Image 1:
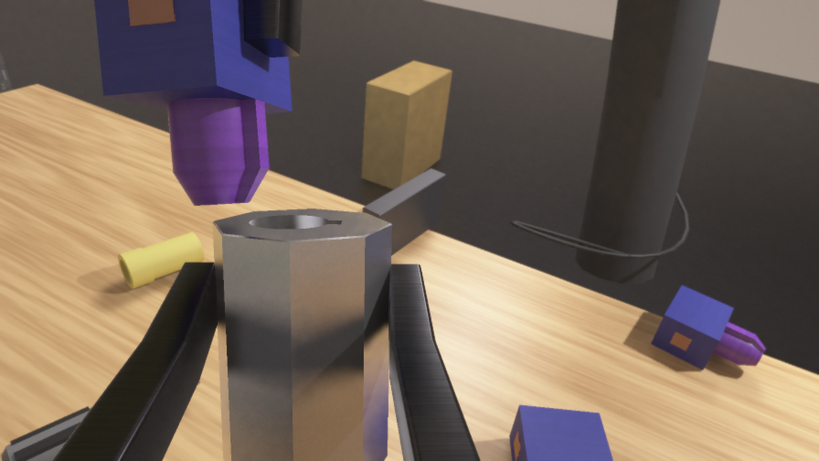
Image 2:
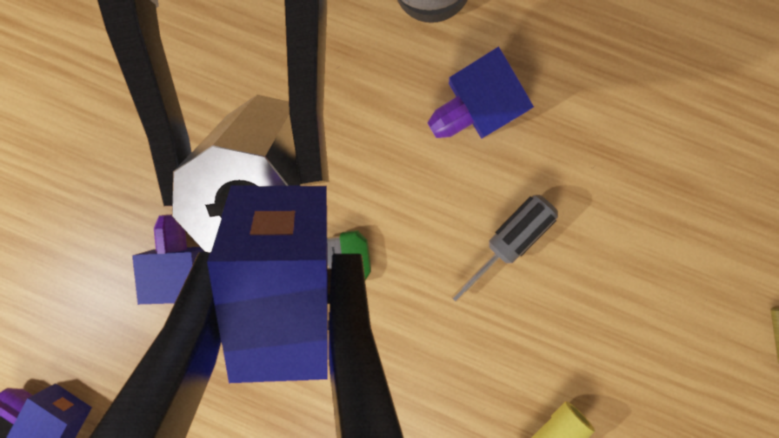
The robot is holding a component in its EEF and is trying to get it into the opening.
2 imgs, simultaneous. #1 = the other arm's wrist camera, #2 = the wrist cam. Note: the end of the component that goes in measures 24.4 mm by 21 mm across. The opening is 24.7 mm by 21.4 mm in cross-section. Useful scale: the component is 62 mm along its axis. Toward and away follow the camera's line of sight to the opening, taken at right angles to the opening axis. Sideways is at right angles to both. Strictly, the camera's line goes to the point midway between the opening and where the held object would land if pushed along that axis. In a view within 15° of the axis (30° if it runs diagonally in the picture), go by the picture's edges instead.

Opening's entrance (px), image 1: (289, 221)
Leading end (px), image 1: (218, 204)
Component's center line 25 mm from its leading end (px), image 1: (210, 109)
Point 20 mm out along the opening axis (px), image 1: (288, 147)
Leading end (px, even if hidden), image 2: (289, 201)
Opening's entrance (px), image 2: (242, 205)
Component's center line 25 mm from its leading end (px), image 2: (283, 242)
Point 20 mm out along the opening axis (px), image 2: (228, 231)
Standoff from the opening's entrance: 4.6 mm
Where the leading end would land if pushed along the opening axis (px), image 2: (291, 196)
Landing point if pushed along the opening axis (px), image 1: (219, 221)
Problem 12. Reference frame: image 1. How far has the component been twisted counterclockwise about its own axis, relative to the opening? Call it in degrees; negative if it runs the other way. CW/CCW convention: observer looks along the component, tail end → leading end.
-13
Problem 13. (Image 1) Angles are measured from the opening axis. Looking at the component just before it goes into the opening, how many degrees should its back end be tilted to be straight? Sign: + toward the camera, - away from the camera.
+8°
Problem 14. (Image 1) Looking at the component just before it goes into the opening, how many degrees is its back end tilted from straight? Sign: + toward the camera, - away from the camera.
-8°
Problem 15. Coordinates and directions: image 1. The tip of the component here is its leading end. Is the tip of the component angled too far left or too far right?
Too far right
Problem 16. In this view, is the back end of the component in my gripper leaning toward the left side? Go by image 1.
Yes
